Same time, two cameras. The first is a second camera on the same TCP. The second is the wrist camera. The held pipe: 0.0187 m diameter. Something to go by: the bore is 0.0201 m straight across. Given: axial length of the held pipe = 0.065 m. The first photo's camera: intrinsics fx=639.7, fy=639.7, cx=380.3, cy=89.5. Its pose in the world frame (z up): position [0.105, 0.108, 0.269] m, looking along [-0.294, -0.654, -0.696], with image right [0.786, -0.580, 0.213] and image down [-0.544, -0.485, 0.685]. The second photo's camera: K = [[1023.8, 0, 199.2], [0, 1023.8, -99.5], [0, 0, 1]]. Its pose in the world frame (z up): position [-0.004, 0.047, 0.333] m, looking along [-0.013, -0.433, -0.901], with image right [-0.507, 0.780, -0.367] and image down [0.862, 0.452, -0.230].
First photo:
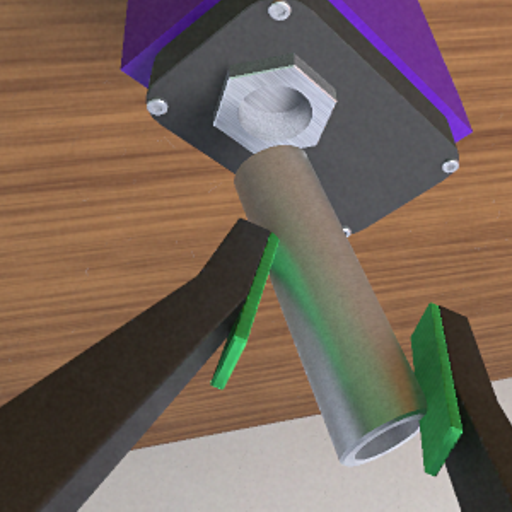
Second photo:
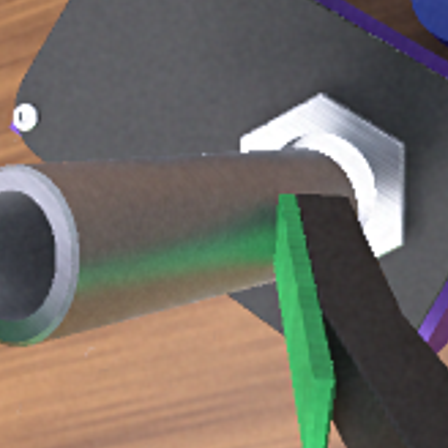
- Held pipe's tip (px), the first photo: (271, 171)
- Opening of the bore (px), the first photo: (275, 114)
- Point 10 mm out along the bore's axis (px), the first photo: (276, 139)
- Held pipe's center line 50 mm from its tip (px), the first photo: (354, 362)
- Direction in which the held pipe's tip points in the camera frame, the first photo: [-0.43, -0.66, 0.61]
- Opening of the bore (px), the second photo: (319, 189)
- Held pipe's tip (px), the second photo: (305, 208)
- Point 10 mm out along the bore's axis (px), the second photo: (309, 194)
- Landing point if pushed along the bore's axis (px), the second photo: (328, 194)
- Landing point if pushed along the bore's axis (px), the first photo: (270, 110)
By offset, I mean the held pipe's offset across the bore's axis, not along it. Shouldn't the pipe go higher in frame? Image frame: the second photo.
Yes
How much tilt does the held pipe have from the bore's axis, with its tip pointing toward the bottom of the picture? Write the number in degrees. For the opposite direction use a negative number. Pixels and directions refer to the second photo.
+1
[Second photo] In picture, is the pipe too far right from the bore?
Yes
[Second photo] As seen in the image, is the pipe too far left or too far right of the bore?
Too far right
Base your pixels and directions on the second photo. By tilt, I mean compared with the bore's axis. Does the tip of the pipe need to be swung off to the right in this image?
No.
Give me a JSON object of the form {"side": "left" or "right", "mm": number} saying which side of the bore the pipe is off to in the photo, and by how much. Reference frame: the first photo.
{"side": "left", "mm": 1}
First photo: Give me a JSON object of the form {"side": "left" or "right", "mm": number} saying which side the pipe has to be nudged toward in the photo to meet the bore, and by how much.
{"side": "right", "mm": 1}
